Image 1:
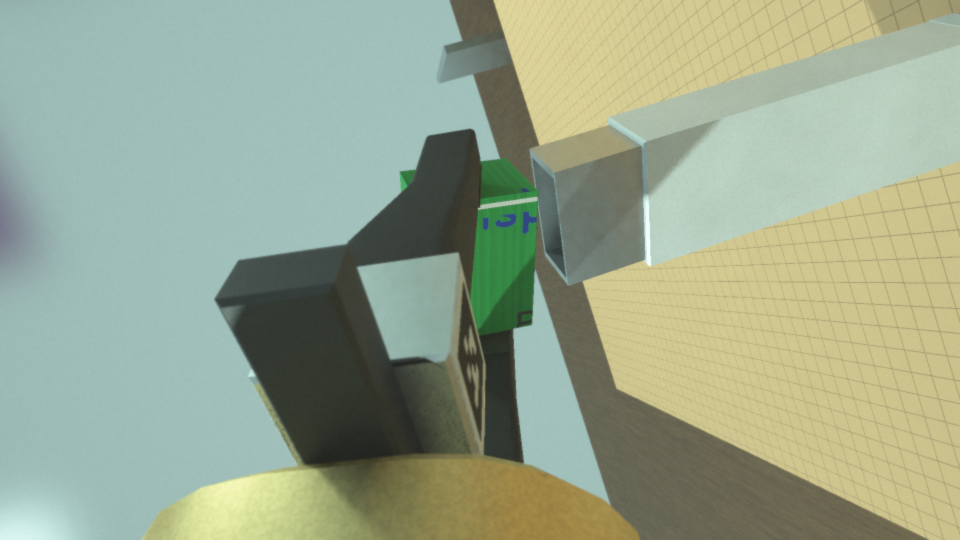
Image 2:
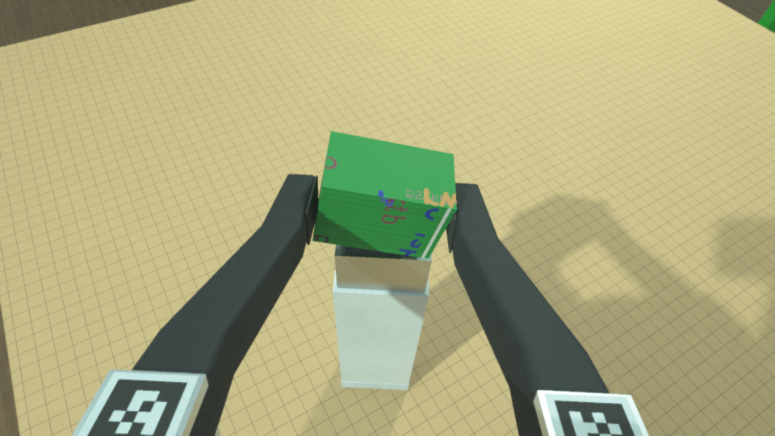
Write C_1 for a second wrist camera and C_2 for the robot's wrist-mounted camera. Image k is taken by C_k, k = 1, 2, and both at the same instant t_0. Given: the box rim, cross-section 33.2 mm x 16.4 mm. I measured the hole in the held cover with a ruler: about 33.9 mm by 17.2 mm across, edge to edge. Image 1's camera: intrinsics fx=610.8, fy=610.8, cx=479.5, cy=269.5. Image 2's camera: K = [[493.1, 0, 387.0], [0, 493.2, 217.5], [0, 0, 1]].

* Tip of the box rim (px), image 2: (384,238)
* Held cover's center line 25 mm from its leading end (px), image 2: (389,176)

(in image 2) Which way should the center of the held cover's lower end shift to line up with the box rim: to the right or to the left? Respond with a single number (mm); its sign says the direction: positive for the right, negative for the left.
4
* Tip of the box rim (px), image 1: (549,218)

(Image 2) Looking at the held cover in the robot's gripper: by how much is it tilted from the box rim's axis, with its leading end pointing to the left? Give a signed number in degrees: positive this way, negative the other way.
10

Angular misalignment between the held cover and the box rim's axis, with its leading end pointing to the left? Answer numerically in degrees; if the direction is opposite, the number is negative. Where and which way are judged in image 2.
10
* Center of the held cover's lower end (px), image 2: (373,223)
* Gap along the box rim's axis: 9 mm
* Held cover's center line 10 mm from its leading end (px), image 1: (483,248)
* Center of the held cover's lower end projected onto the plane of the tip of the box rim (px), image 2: (372,238)
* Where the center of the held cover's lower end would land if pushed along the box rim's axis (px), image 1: (551,231)
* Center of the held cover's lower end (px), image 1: (519,242)
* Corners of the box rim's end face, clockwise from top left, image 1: (529,148), (554,172), (568,285), (545,255)

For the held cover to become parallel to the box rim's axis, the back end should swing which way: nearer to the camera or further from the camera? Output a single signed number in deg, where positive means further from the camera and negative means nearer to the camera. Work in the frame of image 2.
1

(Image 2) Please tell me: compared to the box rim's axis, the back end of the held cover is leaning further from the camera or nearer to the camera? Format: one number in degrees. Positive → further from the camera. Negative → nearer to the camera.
-1
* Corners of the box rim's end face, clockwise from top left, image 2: (339,217), (430,222), (431,260), (334,255)

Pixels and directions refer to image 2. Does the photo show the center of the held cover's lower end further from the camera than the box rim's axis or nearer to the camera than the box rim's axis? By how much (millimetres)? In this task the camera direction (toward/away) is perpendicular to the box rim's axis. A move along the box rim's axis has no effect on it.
0 mm
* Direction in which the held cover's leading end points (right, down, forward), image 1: [0.95, -0.17, 0.26]
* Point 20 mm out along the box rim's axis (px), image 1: (476,241)

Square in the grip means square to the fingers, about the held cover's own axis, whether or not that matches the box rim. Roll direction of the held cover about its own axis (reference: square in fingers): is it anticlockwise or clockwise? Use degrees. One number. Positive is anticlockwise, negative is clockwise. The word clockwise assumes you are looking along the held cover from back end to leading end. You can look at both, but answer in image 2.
0
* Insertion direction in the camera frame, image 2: [-0.04, 0.60, 0.80]

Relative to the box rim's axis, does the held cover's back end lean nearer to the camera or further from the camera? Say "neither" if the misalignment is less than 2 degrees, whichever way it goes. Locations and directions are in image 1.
Nearer

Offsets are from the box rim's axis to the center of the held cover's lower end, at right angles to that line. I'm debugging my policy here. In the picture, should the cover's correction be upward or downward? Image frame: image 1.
Upward

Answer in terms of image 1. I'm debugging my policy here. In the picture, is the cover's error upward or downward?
Downward
